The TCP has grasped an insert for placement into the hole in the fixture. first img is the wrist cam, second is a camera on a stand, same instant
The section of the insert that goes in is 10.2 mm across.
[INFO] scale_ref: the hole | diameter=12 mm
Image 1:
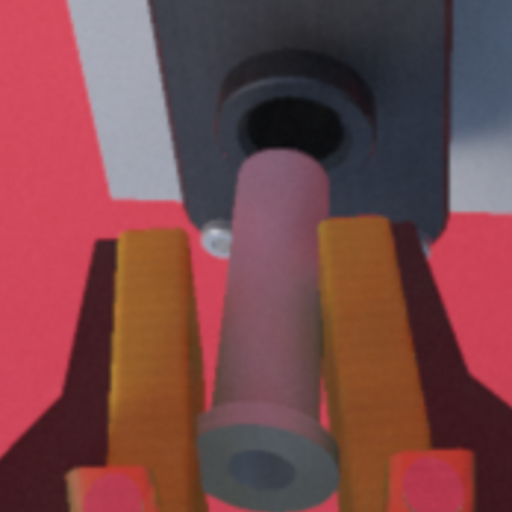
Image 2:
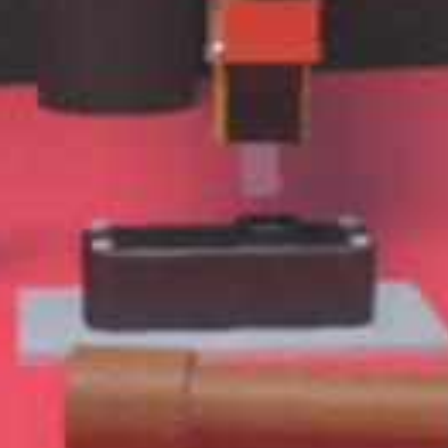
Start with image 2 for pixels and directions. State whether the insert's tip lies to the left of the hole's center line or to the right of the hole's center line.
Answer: Left
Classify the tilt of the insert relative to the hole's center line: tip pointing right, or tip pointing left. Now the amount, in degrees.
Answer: 3° right
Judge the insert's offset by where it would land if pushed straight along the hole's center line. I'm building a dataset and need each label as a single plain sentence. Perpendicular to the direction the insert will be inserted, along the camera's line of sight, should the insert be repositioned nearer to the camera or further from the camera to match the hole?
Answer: It should be repositioned further from the camera.
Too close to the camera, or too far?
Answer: Too close.
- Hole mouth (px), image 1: (294, 137)
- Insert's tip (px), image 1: (283, 181)
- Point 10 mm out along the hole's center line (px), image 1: (289, 206)
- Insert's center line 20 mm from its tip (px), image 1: (271, 342)
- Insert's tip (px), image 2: (261, 192)
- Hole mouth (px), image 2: (268, 219)
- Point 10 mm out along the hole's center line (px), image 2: (268, 186)
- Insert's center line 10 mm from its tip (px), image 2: (259, 158)
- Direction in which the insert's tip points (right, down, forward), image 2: [0.04, 0.97, 0.24]
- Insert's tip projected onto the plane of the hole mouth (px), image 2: (260, 220)
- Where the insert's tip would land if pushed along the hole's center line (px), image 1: (287, 124)
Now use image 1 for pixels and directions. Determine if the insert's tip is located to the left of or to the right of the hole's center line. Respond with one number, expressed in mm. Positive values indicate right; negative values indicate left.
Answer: -1
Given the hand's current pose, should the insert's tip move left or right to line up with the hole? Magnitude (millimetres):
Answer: 1 mm right
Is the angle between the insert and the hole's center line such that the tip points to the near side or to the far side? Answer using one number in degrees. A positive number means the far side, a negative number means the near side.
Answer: 3
